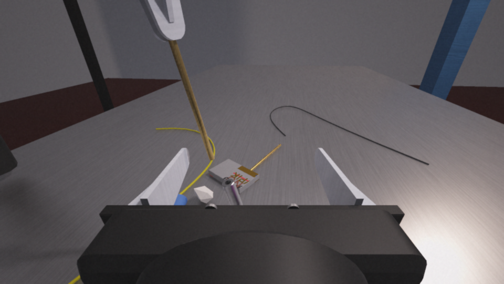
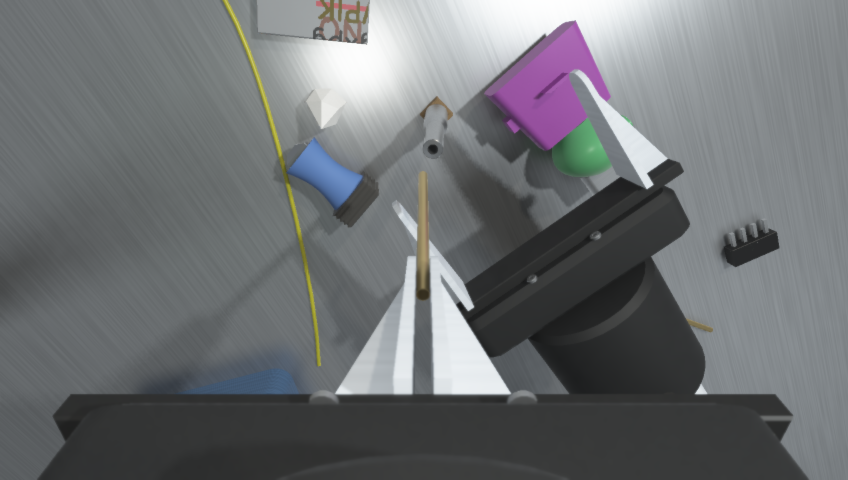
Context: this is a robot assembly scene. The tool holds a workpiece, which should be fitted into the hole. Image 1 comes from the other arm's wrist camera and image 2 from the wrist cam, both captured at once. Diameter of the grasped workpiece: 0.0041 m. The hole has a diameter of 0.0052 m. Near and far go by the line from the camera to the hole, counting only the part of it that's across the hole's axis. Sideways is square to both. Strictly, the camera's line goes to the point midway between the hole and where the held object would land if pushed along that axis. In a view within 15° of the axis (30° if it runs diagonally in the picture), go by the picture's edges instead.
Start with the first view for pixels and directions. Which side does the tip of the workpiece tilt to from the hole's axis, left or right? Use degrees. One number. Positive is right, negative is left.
-3
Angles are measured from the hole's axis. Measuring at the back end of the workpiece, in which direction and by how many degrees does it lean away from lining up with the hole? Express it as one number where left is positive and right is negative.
-3°
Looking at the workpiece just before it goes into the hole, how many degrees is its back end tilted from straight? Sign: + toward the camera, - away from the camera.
+2°
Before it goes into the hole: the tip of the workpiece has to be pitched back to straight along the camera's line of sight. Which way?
Toward the lens
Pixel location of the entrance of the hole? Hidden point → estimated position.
(227,182)
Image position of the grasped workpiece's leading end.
(212,158)
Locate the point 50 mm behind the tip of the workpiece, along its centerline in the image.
(189,93)
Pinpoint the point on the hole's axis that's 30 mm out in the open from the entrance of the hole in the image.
(216,151)
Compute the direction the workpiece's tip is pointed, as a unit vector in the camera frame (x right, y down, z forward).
[0.17, 0.85, 0.50]
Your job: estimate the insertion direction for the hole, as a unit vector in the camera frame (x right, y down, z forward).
[0.23, 0.84, 0.49]
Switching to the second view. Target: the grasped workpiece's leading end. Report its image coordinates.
(423,175)
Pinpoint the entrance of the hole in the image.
(432,149)
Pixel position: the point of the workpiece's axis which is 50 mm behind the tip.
(423,226)
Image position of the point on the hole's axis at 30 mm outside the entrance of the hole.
(430,172)
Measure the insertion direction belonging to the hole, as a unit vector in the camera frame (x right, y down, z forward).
[0.05, -0.50, 0.86]
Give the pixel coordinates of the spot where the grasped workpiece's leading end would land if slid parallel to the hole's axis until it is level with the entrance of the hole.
(425,155)
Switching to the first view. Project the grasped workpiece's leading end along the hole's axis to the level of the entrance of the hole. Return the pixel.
(222,184)
